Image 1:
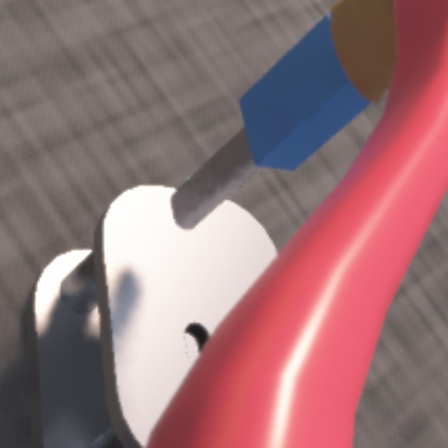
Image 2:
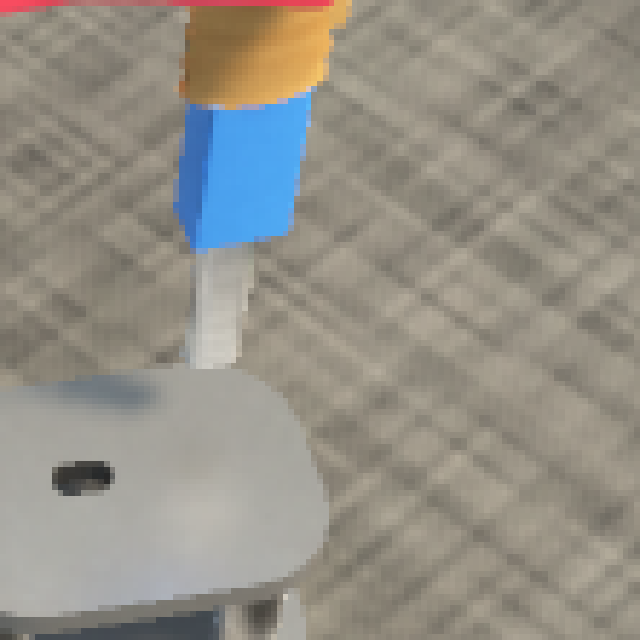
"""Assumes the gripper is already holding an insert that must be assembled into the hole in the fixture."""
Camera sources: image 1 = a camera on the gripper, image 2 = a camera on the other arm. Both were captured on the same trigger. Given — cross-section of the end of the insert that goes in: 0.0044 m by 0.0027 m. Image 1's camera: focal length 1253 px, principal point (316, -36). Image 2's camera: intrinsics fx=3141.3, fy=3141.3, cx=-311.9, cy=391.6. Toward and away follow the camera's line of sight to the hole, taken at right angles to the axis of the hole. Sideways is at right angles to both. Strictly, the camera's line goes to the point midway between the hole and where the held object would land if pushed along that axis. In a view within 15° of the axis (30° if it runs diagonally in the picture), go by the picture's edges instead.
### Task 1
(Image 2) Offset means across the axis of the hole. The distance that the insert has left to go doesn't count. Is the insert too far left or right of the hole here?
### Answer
right

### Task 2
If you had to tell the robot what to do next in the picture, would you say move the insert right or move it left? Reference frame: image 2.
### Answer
I'd say move it left.

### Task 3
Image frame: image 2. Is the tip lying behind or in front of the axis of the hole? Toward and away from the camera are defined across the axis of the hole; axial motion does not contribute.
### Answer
behind

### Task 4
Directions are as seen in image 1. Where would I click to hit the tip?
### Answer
(182, 211)

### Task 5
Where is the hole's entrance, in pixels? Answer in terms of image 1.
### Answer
(198, 345)

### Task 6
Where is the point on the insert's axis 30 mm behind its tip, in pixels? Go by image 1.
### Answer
(361, 47)

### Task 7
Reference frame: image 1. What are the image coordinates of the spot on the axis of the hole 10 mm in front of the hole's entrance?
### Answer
(253, 302)

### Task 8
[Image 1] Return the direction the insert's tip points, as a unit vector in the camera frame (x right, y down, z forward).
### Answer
[-0.58, 0.59, 0.56]

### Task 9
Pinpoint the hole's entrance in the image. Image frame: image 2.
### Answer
(82, 477)

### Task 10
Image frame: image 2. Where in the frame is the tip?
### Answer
(210, 355)

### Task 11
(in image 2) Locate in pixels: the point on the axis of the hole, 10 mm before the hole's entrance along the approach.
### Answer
(90, 394)

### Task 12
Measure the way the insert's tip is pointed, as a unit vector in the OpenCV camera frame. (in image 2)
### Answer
[0.03, 0.64, 0.76]

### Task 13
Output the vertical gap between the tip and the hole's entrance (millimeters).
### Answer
6.9 mm

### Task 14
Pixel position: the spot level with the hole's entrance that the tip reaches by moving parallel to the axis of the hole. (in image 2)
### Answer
(202, 412)

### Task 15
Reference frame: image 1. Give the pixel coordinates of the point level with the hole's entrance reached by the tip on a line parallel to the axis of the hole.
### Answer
(147, 242)
